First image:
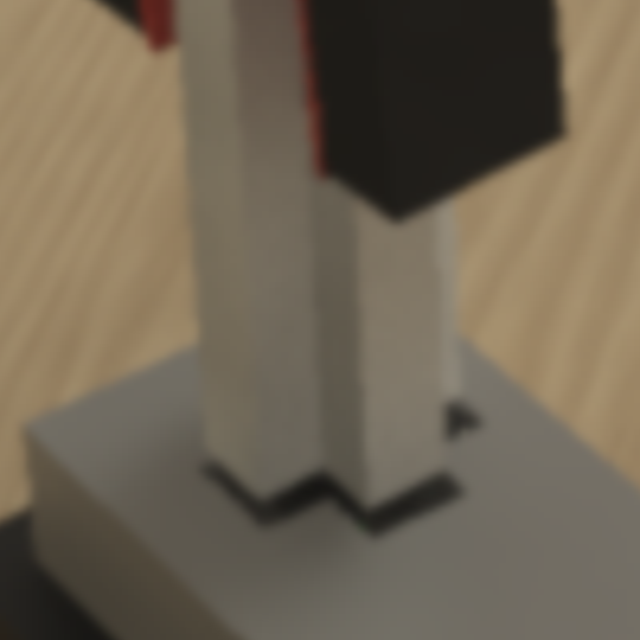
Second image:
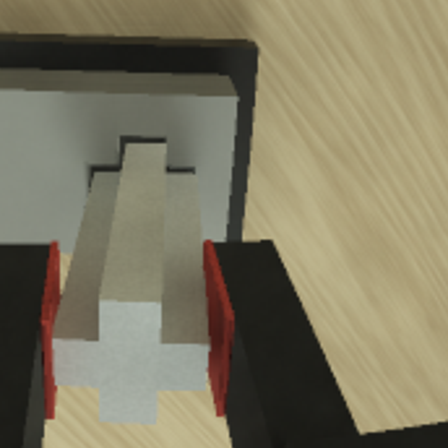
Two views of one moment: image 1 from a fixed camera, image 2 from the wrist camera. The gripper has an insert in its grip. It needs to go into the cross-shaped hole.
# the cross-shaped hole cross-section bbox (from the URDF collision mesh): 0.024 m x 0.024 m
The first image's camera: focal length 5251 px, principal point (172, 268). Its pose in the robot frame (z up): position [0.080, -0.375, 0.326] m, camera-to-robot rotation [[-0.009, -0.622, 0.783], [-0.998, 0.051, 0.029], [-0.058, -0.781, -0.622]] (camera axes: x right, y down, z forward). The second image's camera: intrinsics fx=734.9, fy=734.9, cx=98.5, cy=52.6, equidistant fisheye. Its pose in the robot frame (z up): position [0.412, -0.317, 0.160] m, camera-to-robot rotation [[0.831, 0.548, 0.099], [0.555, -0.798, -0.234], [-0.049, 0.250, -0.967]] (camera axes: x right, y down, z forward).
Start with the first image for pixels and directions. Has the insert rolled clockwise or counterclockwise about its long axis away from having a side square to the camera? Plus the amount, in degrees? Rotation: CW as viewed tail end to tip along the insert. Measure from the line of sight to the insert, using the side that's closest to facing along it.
34° counterclockwise
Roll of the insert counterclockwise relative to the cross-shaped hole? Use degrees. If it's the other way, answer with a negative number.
+1
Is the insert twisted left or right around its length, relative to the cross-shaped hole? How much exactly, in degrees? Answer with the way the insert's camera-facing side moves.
1° right
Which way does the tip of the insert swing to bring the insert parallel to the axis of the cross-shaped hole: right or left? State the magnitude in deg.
0°
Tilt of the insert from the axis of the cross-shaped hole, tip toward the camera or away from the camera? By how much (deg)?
3° away
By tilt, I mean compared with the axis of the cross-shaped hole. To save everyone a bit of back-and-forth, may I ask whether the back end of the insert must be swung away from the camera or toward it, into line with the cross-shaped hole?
Away
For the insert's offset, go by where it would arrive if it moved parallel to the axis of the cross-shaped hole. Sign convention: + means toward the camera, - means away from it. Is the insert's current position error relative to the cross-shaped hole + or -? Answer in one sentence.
The error is -.
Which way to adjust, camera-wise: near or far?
Near.
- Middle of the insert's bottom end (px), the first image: (333, 421)
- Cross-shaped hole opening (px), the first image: (343, 445)
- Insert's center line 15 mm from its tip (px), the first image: (327, 301)
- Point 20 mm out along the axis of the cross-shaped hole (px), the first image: (334, 278)
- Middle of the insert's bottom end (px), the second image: (145, 190)
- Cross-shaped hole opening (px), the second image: (139, 187)
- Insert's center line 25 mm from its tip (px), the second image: (140, 242)
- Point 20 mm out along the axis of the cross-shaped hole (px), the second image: (139, 228)
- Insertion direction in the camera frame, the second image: [0.05, -0.25, 0.97]
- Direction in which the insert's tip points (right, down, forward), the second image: [0.09, -0.22, 0.97]
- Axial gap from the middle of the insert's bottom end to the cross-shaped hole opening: 2 mm
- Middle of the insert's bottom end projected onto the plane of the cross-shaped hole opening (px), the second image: (145, 186)
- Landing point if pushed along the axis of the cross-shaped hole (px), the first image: (334, 438)
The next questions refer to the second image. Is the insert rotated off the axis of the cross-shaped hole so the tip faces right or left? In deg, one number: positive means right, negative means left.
+3
